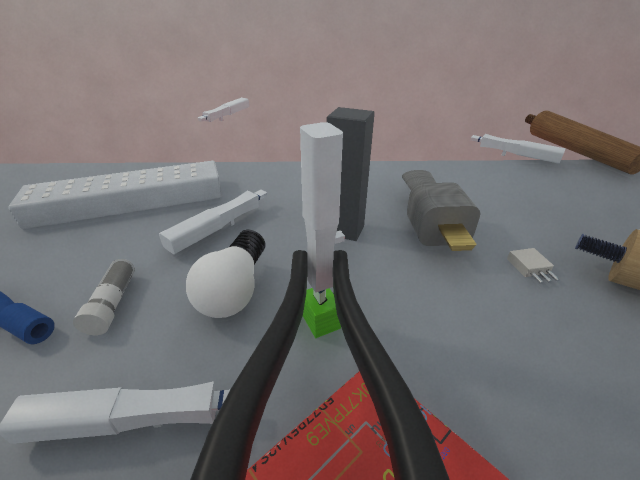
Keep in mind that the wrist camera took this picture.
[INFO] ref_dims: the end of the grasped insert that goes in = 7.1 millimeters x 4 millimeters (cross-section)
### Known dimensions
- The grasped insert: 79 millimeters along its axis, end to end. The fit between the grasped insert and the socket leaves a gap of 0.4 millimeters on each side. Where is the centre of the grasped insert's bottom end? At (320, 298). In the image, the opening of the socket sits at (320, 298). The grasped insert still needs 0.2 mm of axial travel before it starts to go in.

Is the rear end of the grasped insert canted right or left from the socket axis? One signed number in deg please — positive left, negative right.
0
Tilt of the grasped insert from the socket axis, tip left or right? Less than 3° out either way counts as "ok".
ok
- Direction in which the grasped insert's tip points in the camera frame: [0.00, 0.80, 0.59]
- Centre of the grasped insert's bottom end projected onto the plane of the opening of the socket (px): (320, 298)
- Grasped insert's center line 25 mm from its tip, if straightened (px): (320, 256)
